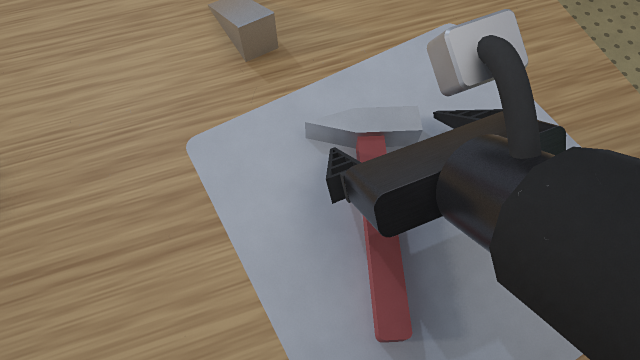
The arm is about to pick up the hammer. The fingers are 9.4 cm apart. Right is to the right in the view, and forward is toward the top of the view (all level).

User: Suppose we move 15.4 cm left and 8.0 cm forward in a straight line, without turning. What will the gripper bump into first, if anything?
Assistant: The hammer
